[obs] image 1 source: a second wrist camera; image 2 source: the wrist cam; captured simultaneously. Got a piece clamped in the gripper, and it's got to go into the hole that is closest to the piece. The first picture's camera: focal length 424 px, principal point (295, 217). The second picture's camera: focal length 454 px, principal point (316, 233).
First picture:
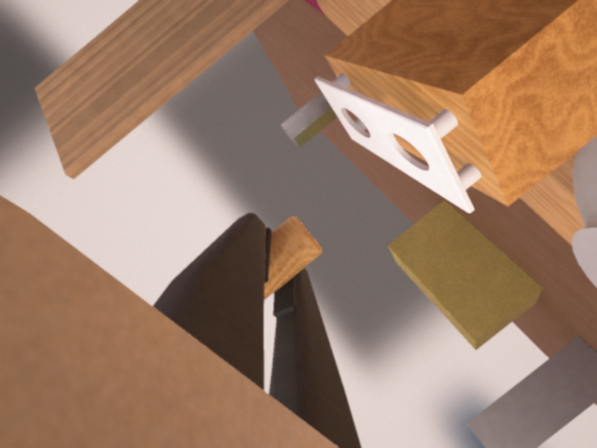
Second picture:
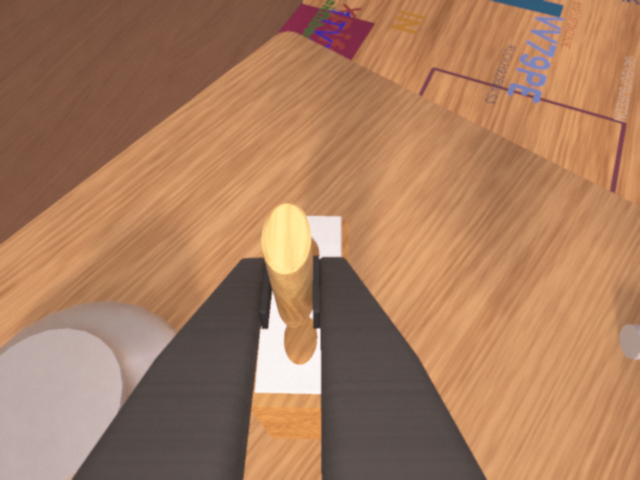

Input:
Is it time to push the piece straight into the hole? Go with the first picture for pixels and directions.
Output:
Yes. It's lined up and straight, so guide it straight in.
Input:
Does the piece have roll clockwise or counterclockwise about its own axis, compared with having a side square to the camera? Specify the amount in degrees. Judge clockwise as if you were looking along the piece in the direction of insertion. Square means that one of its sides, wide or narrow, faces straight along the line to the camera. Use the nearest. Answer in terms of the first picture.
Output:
clockwise, 33 degrees
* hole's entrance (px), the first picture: (407, 151)
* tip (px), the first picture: (308, 232)
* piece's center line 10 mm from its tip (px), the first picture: (280, 255)
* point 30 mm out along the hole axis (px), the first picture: (322, 220)
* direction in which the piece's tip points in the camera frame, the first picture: [0.77, -0.64, -0.01]
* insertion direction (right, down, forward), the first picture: [0.78, -0.63, -0.03]
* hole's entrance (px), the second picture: (300, 337)
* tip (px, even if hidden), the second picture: (295, 298)
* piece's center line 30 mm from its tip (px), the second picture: (288, 249)
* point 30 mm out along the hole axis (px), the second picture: (296, 305)
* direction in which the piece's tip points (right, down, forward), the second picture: [0.01, 0.50, 0.87]
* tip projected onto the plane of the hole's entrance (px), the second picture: (300, 337)
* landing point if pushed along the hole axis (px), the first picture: (407, 151)
